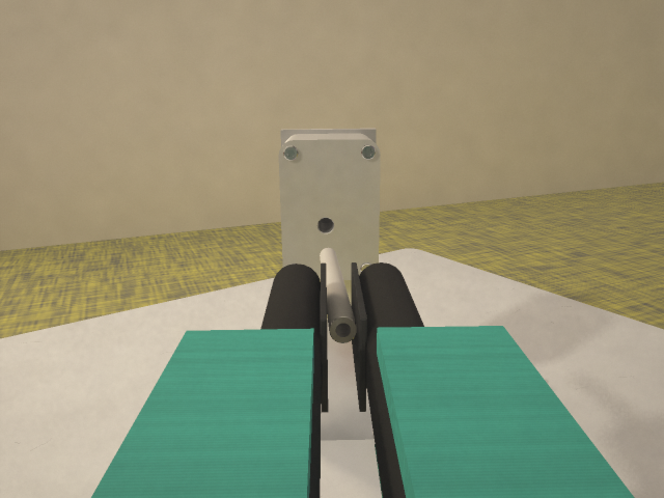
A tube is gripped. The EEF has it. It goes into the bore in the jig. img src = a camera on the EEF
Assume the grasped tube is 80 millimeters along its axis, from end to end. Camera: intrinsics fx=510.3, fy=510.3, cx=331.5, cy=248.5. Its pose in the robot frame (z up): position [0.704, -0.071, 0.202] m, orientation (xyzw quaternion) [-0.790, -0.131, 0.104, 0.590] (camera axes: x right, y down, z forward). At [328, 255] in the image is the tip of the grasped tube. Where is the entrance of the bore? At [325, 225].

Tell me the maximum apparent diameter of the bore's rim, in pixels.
16

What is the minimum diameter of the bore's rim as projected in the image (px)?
15

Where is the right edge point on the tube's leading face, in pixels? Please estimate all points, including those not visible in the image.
[336, 255]

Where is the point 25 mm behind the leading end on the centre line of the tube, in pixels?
[331, 271]

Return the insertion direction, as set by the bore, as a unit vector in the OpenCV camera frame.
[-0.02, -0.28, 0.96]

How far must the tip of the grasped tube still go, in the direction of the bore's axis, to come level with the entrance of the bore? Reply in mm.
Can't tell exactly from nearly end-on: roughly 38 to 62 mm. A look from the side would settle it.

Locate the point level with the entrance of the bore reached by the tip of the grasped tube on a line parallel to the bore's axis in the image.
[327, 227]

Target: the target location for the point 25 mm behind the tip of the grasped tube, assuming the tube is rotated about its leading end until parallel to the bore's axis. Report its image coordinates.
[328, 278]

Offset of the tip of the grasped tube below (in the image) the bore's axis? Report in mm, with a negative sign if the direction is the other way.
0.8

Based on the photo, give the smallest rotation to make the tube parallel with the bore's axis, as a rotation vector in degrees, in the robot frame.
[5, 2, -2]

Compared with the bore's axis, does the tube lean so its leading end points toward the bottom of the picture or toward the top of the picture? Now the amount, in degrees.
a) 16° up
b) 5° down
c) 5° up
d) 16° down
b

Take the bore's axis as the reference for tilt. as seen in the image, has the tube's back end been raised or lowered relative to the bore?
it's been raised.

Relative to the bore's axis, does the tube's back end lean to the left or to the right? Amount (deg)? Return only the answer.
2° right

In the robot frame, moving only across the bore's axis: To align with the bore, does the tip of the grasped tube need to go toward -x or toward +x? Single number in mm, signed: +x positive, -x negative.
-0.6

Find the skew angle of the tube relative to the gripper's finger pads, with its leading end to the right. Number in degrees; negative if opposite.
-2

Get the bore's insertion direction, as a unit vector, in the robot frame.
[-0.35, 0.94, 0.00]

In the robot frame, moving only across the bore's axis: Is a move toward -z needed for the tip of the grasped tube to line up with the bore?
No
